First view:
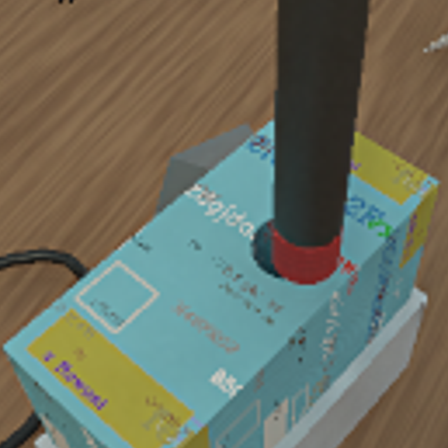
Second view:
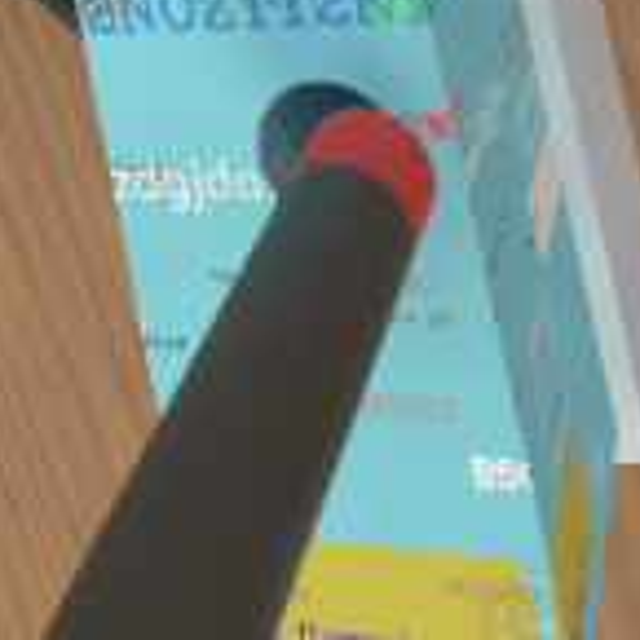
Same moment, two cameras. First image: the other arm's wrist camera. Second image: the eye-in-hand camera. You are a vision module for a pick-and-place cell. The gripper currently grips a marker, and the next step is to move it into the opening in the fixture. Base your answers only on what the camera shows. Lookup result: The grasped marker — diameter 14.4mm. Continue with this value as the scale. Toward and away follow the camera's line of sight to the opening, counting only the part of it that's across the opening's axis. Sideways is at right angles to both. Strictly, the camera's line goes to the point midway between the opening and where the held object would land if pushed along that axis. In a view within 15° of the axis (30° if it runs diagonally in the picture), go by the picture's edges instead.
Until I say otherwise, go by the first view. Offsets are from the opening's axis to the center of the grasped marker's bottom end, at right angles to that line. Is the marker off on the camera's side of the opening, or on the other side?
the camera's side

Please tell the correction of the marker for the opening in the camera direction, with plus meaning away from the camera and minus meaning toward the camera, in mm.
+3.4 mm

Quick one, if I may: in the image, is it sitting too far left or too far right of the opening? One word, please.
right

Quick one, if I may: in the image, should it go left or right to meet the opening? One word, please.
left
